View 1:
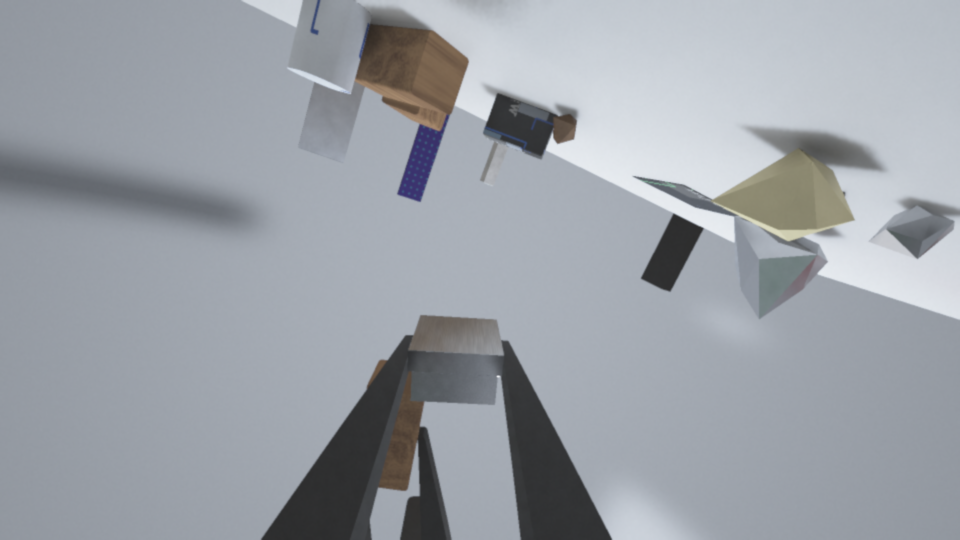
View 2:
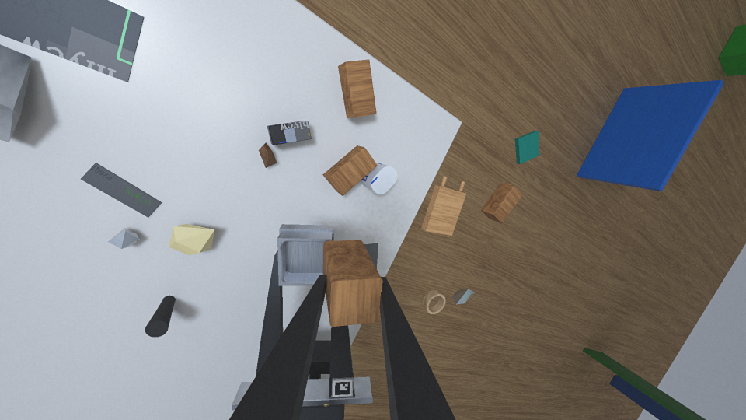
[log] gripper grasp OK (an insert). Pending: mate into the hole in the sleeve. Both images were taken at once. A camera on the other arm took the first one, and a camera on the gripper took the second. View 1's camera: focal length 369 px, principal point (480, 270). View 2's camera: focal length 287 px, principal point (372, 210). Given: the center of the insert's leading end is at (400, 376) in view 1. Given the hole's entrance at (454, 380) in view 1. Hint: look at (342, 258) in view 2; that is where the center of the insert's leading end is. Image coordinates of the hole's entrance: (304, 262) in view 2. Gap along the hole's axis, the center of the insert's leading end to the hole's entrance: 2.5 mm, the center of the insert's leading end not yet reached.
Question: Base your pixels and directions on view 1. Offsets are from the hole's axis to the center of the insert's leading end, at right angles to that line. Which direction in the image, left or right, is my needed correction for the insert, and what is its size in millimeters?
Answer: Right, 25.2 mm
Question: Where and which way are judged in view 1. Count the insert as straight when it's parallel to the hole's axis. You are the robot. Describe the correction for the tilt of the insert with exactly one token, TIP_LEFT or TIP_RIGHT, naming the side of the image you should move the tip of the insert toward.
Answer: TIP_LEFT
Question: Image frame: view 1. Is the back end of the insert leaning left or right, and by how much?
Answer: Left, 7°
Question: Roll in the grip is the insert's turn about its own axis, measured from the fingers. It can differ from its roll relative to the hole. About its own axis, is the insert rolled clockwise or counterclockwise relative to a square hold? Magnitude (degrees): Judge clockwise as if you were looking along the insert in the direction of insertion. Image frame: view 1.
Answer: 0°
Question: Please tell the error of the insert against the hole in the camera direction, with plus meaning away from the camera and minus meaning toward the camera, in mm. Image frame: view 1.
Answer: +6.8 mm
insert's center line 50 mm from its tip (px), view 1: (386, 463)
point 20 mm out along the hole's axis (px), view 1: (452, 417)
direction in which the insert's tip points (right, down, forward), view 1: [0.20, -0.95, -0.24]
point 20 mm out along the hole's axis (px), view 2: (301, 277)
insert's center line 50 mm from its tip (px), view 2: (355, 300)
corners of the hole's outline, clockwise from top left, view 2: (281, 241), (327, 242), (326, 282), (282, 282)
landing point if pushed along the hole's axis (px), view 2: (342, 256)
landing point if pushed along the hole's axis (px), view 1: (401, 372)
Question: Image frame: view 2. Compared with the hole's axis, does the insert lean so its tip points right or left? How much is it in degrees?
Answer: left, 7°
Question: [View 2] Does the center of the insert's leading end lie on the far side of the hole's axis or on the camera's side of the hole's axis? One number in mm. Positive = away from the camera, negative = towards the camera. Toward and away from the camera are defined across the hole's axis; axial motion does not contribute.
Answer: -7.0
